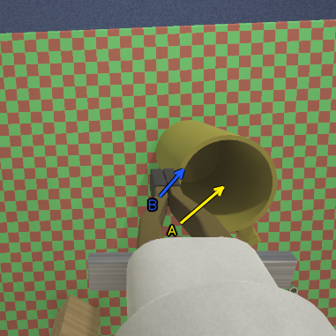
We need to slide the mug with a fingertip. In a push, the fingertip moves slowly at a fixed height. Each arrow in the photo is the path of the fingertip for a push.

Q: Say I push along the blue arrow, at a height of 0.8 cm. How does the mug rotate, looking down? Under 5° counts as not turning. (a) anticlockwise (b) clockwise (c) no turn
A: c
